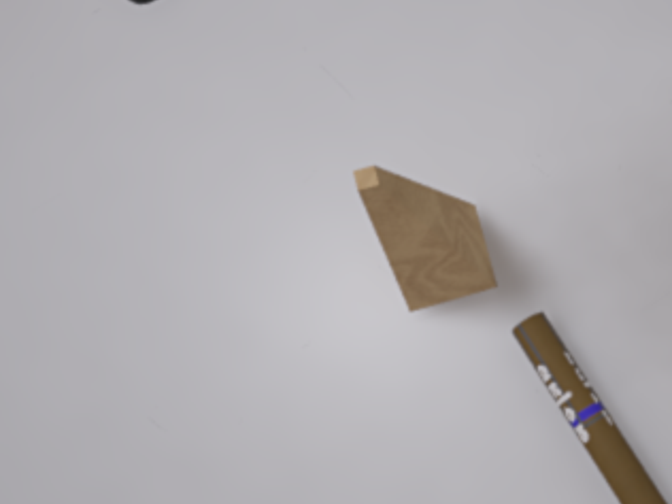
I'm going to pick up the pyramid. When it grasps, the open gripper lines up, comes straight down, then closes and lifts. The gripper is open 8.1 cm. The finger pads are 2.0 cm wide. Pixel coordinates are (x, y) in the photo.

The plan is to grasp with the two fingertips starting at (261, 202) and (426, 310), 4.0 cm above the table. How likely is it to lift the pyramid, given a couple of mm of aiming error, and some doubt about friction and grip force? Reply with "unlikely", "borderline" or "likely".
unlikely
